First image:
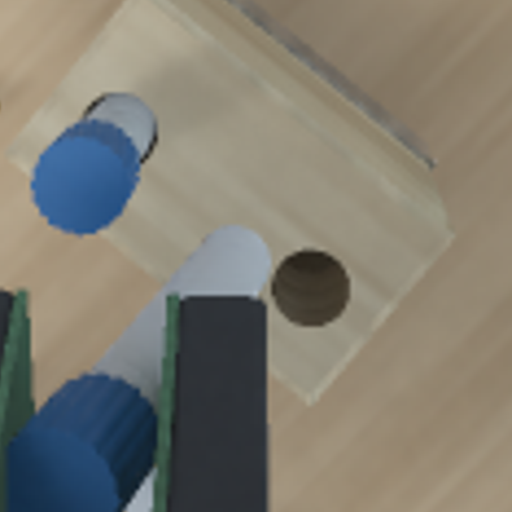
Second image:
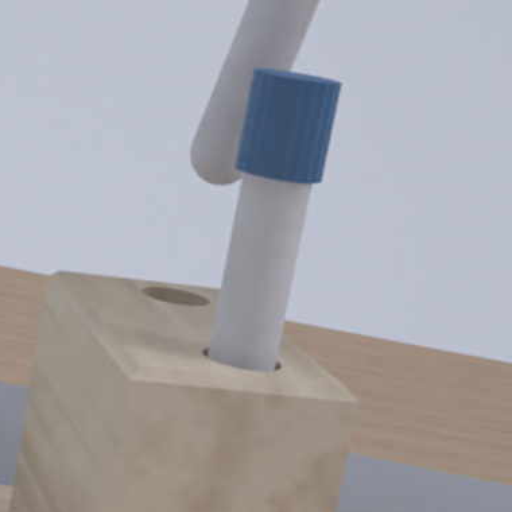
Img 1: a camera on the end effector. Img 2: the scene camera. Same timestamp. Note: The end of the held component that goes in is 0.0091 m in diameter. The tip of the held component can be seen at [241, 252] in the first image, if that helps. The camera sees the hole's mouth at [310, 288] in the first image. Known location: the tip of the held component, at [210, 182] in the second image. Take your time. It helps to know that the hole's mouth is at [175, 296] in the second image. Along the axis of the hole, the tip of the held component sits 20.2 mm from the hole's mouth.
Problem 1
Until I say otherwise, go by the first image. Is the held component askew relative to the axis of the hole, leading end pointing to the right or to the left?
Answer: Right
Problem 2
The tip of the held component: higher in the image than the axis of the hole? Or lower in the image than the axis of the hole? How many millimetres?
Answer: 9.6 mm higher
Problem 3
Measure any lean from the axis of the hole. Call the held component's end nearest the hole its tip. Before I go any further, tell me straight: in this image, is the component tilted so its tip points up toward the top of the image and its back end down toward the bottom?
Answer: Yes
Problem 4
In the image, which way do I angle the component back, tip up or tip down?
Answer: Tip down
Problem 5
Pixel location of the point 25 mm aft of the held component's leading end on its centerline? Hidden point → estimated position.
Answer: [189, 319]
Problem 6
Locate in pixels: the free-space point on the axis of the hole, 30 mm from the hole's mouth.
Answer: [311, 353]
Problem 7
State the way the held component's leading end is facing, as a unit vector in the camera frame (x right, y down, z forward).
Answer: [0.27, -0.16, 0.95]
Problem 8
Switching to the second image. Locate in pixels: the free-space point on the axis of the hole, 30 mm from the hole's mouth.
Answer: [210, 104]
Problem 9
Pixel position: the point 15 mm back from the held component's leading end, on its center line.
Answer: [249, 84]
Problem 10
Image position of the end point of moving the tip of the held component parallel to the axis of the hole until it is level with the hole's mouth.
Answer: [184, 316]
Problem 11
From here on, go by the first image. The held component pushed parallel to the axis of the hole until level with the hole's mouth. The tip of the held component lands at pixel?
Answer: [247, 217]
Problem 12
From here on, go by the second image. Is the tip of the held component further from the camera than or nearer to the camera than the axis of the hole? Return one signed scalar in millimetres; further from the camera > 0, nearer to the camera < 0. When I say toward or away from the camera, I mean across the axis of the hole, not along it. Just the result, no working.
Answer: -12.8
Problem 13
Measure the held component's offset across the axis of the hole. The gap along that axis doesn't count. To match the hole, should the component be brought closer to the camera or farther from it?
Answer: Farther
